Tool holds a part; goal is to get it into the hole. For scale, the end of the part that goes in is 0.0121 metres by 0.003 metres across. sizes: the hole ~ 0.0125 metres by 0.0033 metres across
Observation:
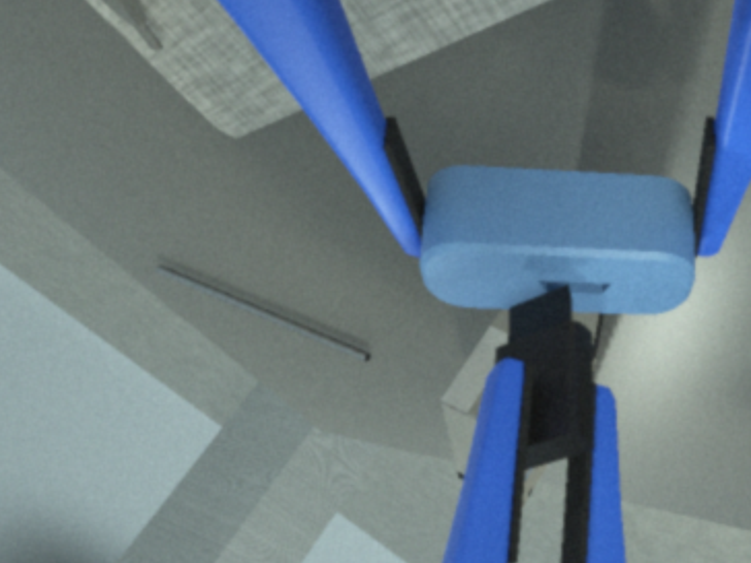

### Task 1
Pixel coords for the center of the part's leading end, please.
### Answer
(543, 300)
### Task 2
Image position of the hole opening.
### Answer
(574, 287)
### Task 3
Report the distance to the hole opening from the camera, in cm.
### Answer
13.9 cm
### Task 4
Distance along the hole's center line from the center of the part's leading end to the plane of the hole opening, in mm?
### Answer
3 mm
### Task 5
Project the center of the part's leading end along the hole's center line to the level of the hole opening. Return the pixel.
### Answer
(544, 286)
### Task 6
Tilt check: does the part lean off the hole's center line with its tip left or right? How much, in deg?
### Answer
1 degree left
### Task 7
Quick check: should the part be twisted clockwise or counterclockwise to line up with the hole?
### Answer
clockwise
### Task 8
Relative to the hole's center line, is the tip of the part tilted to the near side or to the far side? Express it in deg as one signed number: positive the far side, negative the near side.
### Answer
6
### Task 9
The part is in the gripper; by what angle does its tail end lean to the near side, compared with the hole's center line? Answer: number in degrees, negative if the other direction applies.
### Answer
6
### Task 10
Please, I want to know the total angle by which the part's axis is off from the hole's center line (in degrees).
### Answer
6
